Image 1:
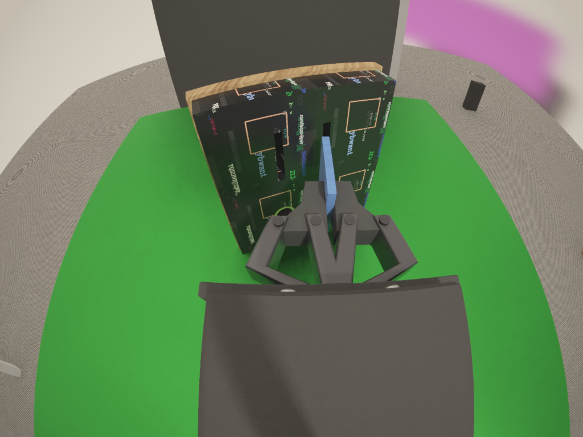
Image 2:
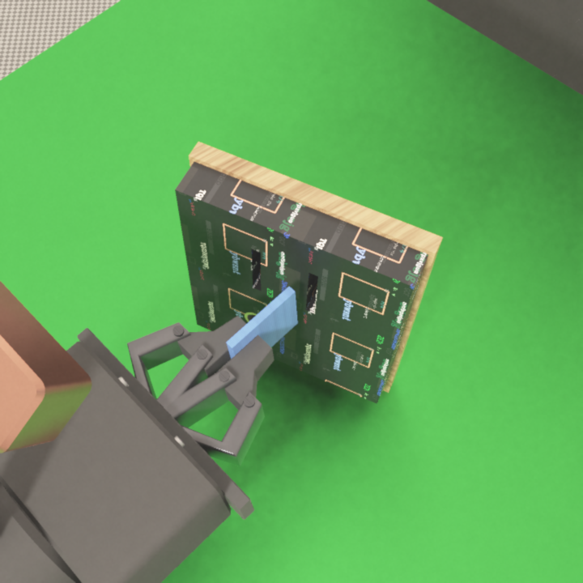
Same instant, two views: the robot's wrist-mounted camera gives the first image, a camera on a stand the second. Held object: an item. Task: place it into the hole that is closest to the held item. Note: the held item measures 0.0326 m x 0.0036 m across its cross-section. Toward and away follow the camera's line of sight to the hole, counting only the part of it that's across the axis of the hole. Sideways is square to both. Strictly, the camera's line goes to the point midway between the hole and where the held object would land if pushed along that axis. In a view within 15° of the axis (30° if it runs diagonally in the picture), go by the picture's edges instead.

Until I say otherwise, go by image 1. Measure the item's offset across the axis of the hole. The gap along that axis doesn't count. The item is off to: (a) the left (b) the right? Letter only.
a
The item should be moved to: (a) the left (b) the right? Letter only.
b
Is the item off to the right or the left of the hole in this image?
The left
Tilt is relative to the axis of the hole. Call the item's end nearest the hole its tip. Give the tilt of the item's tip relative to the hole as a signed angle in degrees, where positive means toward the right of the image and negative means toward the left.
+20°
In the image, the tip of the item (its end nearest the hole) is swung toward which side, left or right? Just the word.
right
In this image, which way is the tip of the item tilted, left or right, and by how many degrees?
Right, 20 degrees
